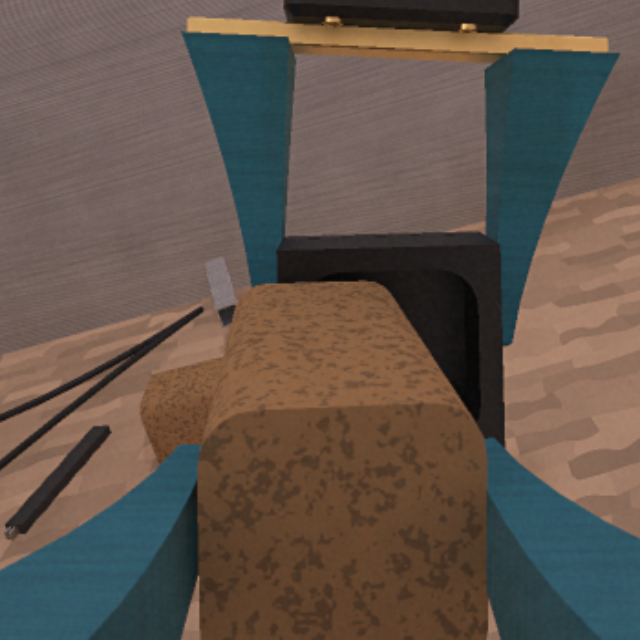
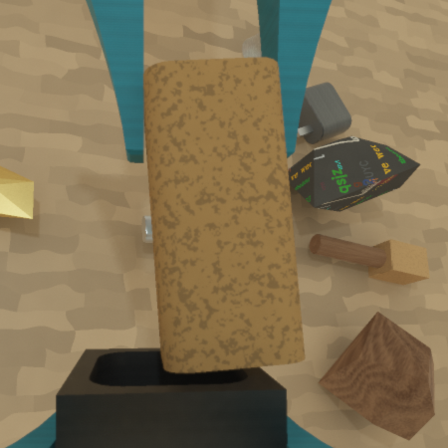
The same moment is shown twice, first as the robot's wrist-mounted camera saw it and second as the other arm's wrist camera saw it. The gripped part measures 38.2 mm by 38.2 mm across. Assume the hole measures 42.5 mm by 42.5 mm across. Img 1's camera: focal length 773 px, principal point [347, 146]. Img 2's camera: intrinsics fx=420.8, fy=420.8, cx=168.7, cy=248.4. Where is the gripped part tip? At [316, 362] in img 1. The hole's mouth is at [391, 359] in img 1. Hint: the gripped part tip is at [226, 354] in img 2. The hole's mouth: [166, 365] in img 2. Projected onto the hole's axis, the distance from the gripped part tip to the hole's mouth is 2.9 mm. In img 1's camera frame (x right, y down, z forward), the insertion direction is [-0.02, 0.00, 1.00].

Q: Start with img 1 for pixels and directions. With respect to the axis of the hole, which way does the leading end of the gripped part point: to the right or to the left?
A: Left

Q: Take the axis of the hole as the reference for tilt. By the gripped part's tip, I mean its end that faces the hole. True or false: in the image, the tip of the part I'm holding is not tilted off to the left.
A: False

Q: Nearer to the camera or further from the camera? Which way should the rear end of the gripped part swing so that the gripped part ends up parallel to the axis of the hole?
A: Nearer

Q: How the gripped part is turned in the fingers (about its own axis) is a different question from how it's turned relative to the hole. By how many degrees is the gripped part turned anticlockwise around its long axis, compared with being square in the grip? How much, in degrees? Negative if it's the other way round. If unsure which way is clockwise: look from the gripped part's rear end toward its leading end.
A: 0

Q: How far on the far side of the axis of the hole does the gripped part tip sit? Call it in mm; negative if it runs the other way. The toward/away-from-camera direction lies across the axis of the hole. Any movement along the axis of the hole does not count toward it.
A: -2

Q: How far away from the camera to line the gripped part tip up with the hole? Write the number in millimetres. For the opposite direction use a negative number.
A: 2

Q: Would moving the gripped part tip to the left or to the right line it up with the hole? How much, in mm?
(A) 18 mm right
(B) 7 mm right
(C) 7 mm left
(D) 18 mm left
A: A
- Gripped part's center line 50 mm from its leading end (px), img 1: [330, 451]
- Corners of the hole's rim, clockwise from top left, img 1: [300, 273], [477, 268], [481, 444], [305, 450]
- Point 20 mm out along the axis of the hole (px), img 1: [398, 385]
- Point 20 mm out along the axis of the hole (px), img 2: [165, 297]
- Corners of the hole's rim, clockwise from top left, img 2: [100, 352], [222, 349], [256, 383], [84, 387]
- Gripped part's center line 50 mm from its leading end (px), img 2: [212, 189]
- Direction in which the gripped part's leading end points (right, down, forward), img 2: [0.07, 1.00, -0.06]
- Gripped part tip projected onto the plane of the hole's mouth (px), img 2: [226, 364]
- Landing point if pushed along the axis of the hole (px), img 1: [316, 359]

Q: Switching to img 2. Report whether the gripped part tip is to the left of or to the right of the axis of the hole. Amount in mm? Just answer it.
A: Right, 18 mm

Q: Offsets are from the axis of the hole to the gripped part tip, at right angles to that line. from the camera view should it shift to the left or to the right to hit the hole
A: to the left
